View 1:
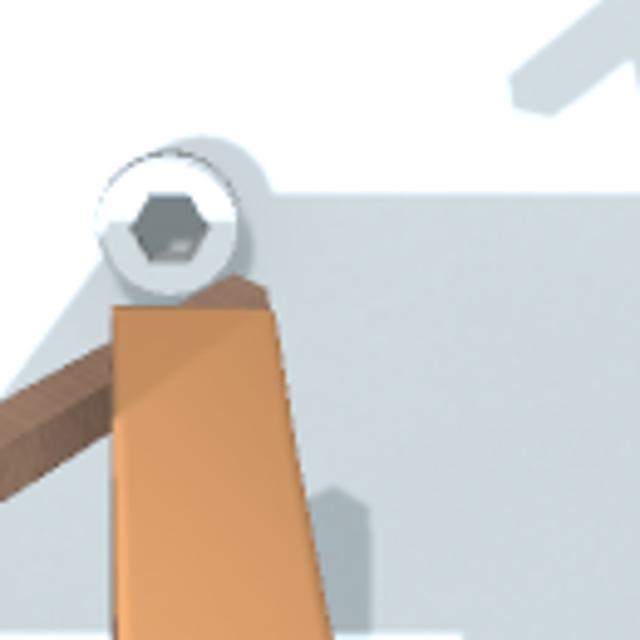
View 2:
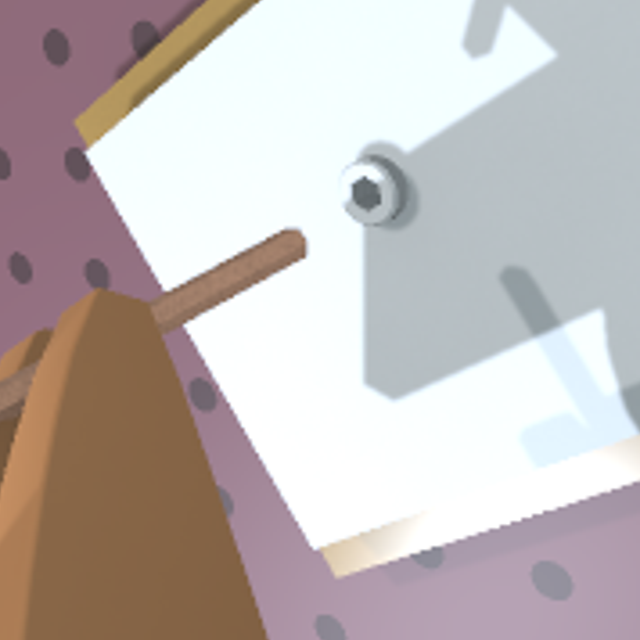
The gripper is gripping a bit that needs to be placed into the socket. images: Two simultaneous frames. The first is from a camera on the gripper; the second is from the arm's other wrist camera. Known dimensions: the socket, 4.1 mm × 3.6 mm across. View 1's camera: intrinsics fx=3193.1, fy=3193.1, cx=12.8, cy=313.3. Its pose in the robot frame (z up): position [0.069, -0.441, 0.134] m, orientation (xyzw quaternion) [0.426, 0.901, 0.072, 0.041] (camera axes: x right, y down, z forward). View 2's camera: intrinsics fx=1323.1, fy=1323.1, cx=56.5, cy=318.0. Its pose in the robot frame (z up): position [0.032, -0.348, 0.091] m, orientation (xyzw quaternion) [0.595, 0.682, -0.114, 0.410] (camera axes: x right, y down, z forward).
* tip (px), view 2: (298, 241)
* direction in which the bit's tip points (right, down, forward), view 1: [0.33, -0.16, 0.93]
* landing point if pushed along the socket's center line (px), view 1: (220, 256)
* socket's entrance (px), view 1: (170, 229)
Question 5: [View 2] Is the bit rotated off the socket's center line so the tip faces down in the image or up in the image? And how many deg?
1° up
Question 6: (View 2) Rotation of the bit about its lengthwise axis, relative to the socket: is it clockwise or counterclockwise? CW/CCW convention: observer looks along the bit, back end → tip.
clockwise
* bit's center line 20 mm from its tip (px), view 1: (112, 385)
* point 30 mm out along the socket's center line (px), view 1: (196, 326)
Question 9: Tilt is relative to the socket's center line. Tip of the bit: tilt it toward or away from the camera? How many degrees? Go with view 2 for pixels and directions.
Away, 18°
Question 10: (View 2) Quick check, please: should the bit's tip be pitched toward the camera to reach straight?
No
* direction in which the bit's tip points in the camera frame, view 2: [0.83, -0.43, 0.36]
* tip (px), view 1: (239, 310)
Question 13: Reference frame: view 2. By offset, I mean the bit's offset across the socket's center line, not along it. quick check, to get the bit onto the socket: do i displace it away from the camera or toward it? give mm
away from the camera, 3 mm
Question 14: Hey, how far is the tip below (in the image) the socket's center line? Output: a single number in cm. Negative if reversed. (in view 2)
0.1
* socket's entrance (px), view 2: (365, 194)
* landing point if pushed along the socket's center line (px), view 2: (388, 195)
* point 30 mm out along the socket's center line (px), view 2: (196, 278)
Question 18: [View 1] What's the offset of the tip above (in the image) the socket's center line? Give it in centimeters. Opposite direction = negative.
-0.1
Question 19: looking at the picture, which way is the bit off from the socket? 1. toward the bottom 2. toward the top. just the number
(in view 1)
1
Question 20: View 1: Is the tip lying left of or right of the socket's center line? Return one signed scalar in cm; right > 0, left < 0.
0.3
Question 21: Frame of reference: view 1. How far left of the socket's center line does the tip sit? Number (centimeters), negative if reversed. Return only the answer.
-0.3
